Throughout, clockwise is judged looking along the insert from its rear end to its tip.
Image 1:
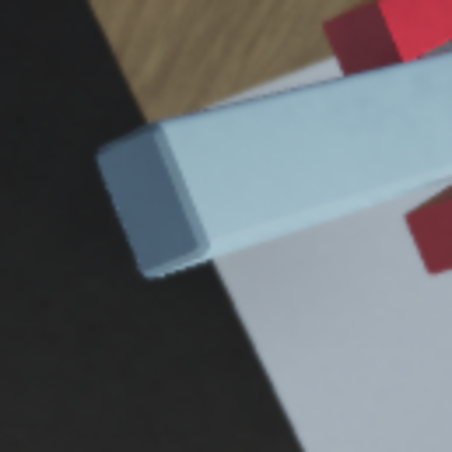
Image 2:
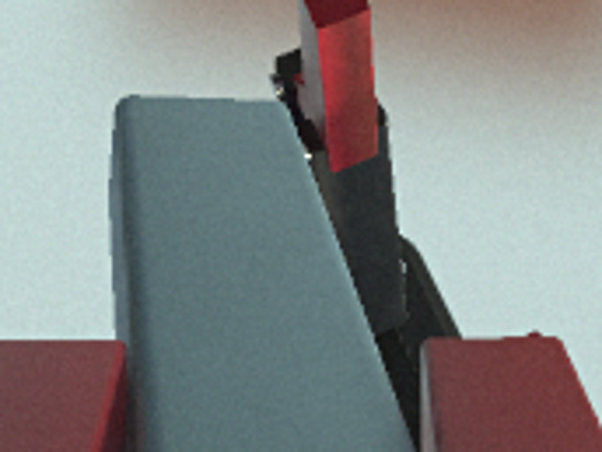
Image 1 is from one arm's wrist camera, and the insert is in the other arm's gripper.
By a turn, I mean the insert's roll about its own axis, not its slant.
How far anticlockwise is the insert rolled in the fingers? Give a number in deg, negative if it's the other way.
-5
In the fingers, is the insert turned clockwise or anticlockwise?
Clockwise
